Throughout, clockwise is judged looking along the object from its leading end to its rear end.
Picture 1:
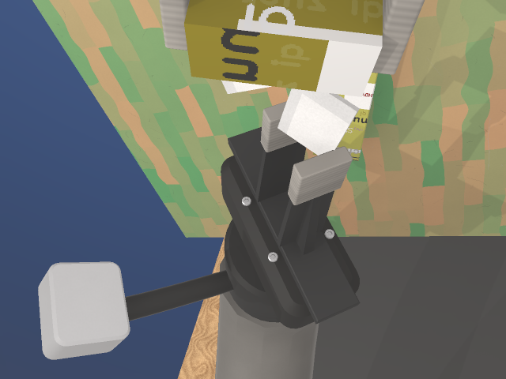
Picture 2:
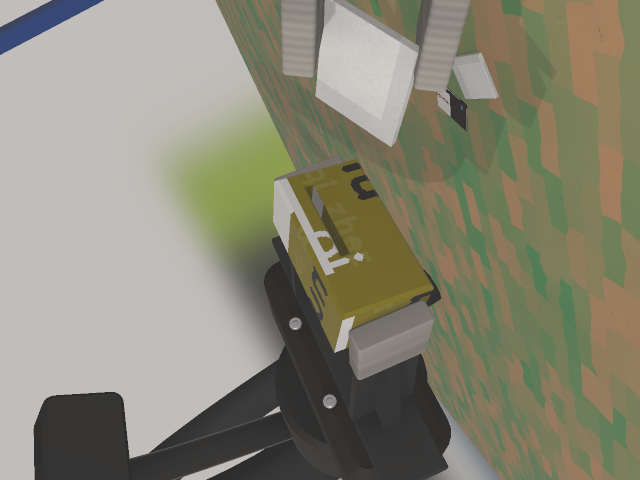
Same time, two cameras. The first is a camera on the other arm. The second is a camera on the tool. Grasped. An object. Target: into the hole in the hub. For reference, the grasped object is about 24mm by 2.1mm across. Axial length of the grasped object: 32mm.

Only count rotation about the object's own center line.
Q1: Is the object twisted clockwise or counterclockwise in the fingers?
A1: counterclockwise

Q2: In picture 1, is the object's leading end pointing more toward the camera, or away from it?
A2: toward
